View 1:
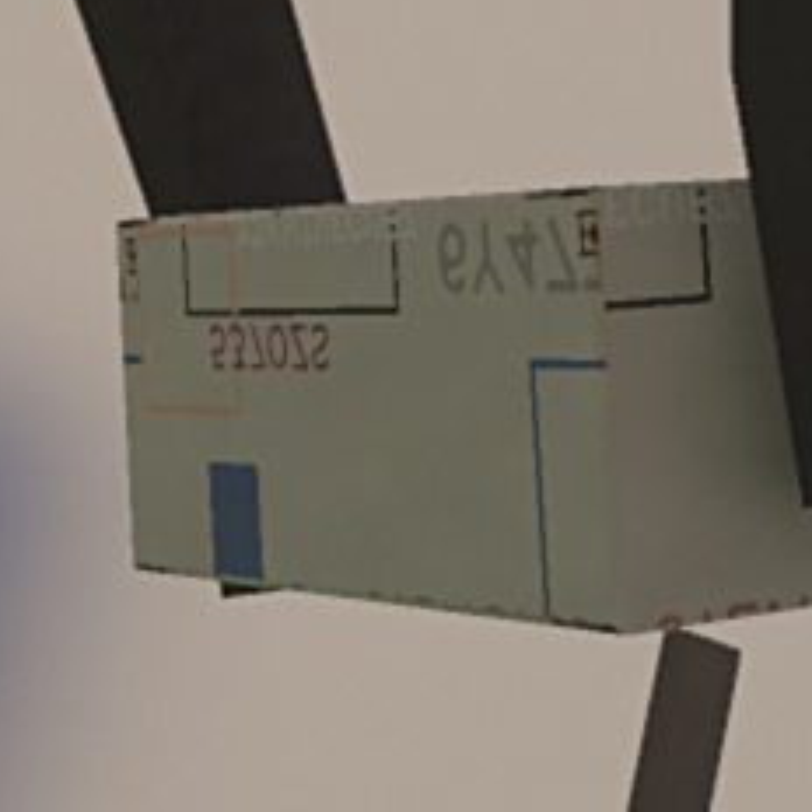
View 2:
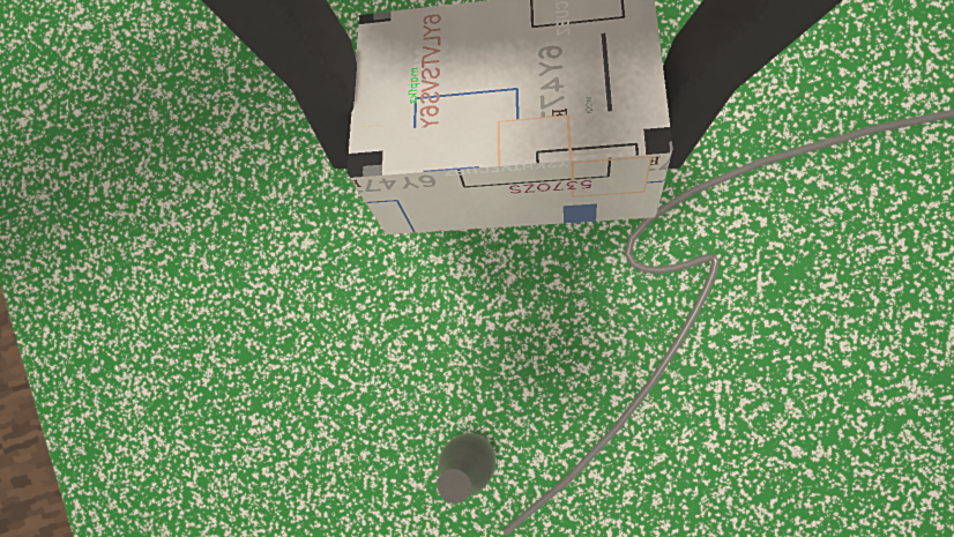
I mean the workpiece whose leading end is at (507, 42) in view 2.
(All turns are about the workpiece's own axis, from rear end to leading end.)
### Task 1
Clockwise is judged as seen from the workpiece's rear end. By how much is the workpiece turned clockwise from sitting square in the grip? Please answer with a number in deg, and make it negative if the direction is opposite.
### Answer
-8
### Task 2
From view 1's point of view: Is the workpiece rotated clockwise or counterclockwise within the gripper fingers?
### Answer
clockwise
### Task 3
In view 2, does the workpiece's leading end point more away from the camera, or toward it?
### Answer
away
